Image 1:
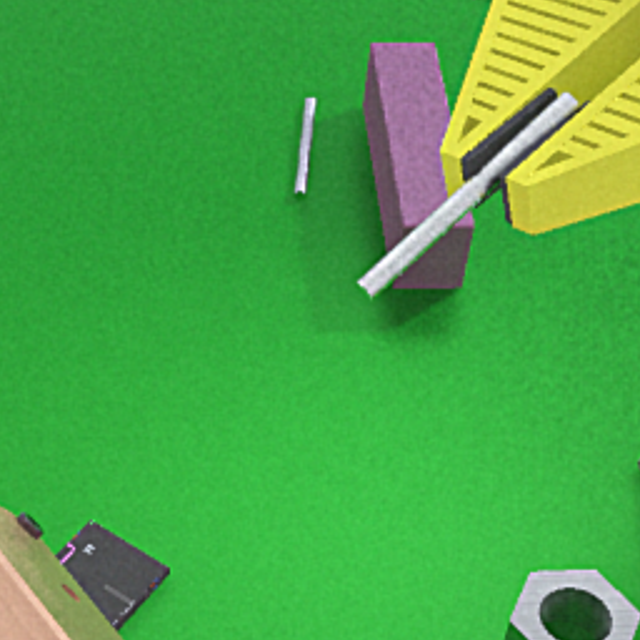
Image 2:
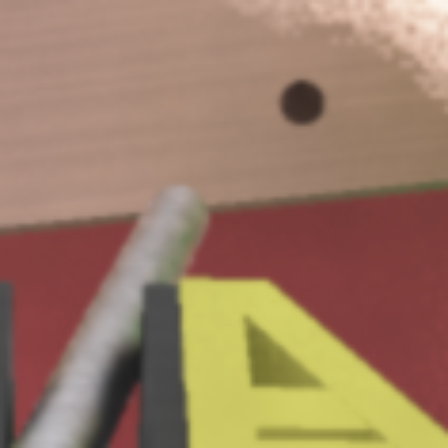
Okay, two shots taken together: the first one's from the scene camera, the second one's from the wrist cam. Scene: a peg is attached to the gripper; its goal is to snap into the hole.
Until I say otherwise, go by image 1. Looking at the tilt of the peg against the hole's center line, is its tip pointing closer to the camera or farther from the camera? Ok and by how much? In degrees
6 deg closer
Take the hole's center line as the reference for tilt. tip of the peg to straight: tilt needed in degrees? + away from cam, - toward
+6°
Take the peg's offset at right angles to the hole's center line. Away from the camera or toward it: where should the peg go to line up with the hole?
Away from it
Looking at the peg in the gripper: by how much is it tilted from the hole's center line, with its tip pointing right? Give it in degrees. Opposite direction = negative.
-3
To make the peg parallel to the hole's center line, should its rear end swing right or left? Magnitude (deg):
3 deg left
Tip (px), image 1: [364, 291]
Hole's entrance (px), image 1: [70, 592]
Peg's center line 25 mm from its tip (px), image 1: [459, 204]
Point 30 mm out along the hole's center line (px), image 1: [172, 486]
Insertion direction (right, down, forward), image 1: [-0.69, 0.72, 0.11]
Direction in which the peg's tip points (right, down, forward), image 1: [-0.74, 0.68, 0.02]
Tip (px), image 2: [177, 216]
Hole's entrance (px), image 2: [302, 102]
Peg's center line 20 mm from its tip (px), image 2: [134, 301]
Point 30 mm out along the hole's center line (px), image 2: [272, 136]
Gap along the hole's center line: 84.4 mm
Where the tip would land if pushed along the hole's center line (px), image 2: [292, 95]
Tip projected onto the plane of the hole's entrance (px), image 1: [70, 594]
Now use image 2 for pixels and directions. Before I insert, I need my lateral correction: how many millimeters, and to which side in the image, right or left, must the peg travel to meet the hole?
1.1 mm, right
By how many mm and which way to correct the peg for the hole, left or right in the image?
1.1 mm right
